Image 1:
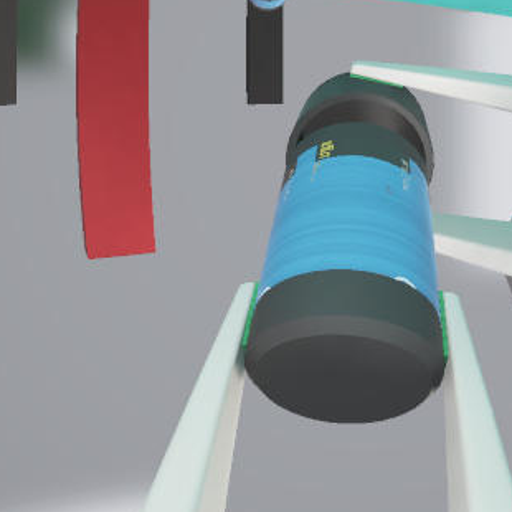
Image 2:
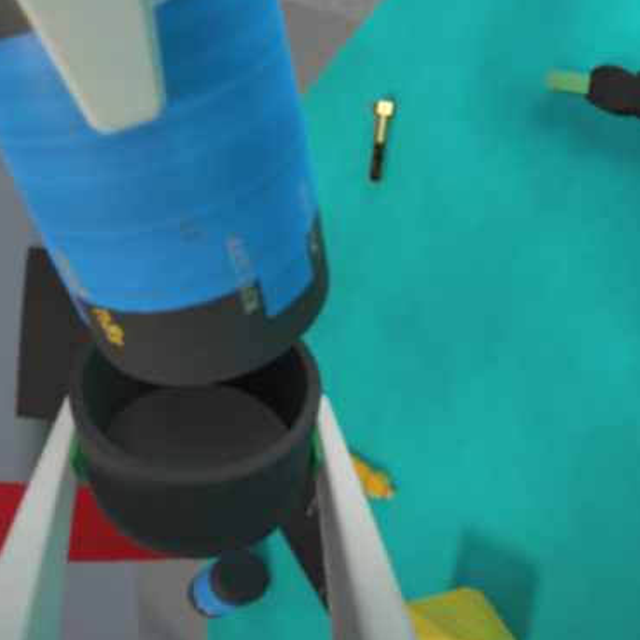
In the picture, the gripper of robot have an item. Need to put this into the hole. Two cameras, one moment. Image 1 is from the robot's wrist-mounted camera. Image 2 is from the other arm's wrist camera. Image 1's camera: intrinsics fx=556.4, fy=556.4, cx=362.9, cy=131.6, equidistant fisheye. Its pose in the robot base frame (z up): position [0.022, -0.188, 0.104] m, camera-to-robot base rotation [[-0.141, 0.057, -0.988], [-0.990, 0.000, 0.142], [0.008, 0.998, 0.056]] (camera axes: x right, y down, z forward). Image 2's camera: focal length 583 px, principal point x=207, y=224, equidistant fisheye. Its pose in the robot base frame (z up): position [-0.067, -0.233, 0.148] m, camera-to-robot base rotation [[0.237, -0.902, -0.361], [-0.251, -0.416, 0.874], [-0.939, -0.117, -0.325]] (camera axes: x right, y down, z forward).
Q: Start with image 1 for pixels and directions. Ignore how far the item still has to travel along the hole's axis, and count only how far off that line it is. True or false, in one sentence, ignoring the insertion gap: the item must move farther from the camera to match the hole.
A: True, it must move farther from the camera.
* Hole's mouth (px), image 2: x=194, y=375
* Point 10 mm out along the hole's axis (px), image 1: x=358, y=180
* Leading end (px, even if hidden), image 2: x=211, y=300
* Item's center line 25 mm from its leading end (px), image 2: x=157, y=139
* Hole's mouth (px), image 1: x=359, y=164
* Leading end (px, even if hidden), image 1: x=356, y=177
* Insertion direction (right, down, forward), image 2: [0.00, 0.85, 0.53]
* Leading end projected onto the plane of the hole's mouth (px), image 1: x=358, y=154
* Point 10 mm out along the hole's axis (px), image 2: x=193, y=326
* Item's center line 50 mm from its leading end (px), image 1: x=344, y=361
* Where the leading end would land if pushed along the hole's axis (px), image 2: x=210, y=372

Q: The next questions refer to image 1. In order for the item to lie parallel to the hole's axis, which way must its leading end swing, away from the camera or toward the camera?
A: Away
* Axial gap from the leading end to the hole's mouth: 14.1 mm
